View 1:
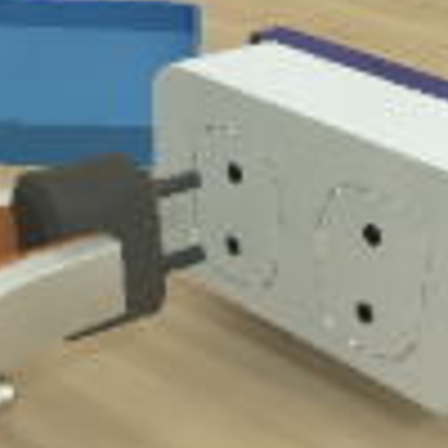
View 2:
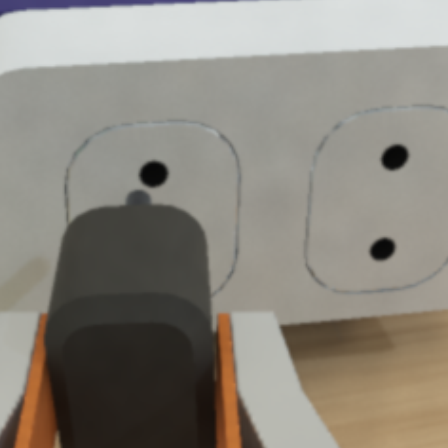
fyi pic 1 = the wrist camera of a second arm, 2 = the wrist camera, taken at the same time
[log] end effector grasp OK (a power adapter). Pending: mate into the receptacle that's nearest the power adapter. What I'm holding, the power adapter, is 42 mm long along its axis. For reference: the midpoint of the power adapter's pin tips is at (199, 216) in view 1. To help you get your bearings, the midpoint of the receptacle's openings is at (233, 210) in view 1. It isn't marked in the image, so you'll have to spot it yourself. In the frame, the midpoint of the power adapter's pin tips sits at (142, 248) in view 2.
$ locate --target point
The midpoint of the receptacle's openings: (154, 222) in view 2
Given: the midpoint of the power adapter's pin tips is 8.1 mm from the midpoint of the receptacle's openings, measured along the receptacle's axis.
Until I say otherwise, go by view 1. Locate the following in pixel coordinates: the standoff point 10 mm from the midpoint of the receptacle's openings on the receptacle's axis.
(202, 221)

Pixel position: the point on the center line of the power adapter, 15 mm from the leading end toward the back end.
(144, 231)

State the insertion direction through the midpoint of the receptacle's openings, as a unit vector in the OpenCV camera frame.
[0.69, -0.37, 0.62]

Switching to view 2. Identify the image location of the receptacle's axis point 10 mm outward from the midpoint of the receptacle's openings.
(162, 250)

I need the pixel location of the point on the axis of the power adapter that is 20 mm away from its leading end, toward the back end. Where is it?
(139, 319)

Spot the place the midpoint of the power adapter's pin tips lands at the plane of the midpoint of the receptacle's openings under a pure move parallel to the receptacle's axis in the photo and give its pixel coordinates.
(136, 226)

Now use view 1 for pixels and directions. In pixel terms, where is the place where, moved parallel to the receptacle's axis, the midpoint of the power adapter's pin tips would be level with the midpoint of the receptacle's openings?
(225, 207)

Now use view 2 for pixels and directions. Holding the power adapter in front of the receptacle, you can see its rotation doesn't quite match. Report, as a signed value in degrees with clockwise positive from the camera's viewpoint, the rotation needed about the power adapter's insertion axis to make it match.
+3 degrees

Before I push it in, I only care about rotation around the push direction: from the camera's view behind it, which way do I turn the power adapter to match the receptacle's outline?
Clockwise

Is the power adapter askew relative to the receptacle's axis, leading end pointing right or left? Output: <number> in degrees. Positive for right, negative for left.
9

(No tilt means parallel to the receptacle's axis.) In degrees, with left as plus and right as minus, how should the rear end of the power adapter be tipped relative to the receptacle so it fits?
-9°

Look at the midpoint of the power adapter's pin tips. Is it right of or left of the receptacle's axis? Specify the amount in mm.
3.2 mm left

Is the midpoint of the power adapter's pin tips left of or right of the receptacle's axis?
left

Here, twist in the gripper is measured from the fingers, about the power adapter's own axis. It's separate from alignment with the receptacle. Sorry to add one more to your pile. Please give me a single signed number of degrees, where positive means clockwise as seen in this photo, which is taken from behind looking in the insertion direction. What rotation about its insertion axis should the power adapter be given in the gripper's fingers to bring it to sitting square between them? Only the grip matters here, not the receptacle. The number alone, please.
3

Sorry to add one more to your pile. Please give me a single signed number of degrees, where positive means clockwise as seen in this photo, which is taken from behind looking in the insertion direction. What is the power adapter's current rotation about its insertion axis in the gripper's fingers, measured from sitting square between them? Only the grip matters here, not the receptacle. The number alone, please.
-3

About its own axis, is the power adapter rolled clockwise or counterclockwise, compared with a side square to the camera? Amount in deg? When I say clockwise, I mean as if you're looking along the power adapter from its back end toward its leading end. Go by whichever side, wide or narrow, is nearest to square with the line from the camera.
6° counterclockwise

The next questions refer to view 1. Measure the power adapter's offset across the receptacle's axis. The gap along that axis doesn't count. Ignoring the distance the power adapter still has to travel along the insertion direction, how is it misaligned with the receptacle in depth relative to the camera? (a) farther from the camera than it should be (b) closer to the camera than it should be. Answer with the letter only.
a

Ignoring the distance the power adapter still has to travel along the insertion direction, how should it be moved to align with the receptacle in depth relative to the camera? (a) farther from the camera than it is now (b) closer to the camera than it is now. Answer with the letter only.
b

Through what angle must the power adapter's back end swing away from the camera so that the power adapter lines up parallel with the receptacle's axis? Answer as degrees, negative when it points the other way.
-8
